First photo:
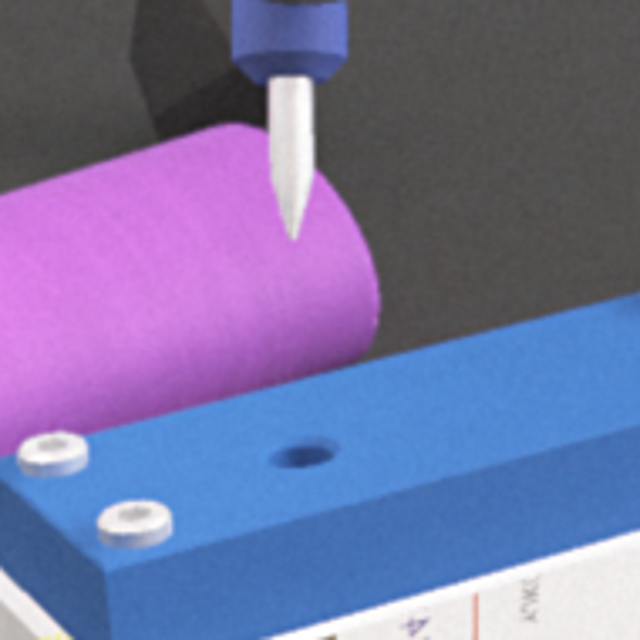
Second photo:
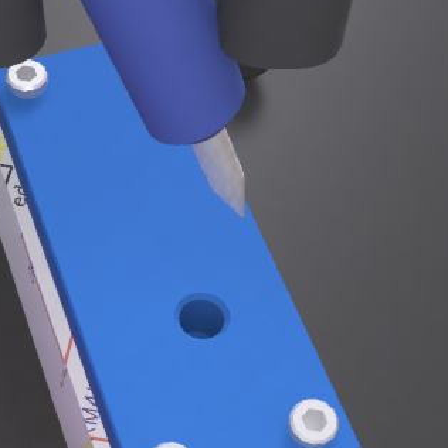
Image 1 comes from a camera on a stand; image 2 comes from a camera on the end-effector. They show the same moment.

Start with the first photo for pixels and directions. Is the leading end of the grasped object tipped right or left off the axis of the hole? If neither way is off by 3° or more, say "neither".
left
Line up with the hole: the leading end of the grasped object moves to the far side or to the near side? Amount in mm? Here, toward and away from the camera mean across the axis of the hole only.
far side, 3 mm
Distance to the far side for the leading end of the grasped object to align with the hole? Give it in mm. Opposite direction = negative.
3
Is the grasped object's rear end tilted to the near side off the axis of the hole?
no
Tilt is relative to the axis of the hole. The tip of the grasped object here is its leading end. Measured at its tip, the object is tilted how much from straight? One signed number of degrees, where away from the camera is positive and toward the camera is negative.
-25.3°
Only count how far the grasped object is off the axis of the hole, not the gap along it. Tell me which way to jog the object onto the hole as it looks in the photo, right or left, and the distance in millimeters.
Left, 1 millimeter
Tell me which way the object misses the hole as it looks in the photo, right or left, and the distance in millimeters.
Right, 1 millimeter
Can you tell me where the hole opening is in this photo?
[299, 451]
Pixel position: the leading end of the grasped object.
[292, 239]
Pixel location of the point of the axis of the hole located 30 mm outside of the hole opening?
[271, 163]
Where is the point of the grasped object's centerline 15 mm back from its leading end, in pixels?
[290, 84]
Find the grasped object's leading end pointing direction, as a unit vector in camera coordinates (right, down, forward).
[0.02, 1.00, -0.09]
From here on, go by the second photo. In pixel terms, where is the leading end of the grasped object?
[242, 215]
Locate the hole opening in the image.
[202, 316]
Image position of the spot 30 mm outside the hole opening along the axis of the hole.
[228, 184]
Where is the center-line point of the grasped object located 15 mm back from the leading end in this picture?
[201, 122]
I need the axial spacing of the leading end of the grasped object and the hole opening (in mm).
23 mm
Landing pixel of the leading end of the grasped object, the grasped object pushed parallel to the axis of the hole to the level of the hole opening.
[219, 310]
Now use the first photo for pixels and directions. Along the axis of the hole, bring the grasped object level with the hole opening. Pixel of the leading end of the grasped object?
[313, 460]
